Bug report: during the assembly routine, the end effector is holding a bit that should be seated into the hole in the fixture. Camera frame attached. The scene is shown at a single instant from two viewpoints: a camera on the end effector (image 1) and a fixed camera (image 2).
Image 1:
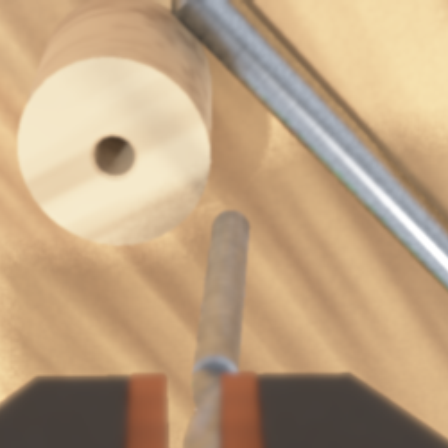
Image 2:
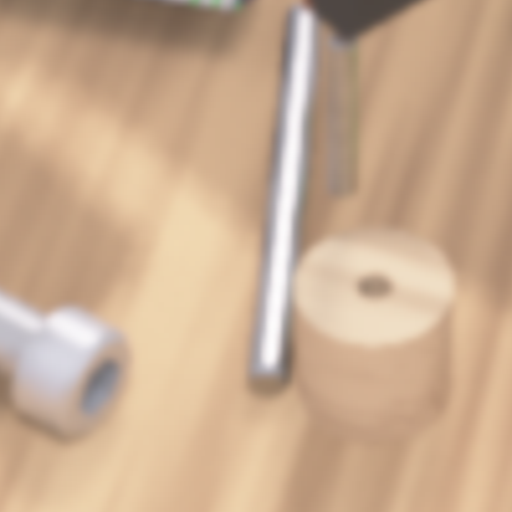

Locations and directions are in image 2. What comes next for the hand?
Swing the bit's rear end 3° away from the camera, pivoting on its leading end. Shift the bit 3.1 mm right and 10.9 mm toward the camera. Then guide it straight in.
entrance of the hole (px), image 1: x=114, y=157
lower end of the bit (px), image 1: x=231, y=225
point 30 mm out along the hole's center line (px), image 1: x=79, y=354
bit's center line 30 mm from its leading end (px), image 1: x=209, y=434
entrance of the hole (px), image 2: x=373, y=285
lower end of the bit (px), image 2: x=342, y=189
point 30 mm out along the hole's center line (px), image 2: x=371, y=76
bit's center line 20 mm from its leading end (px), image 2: x=343, y=58
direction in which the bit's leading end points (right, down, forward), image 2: [-0.03, 0.75, 0.66]
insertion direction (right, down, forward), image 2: [-0.01, 0.78, 0.62]
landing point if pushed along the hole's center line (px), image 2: x=343, y=212
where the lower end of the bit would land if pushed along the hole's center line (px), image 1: x=231, y=207

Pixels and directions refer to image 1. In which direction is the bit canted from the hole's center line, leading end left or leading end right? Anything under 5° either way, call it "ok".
ok

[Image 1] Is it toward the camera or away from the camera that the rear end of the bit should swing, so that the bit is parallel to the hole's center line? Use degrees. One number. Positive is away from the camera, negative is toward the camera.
1
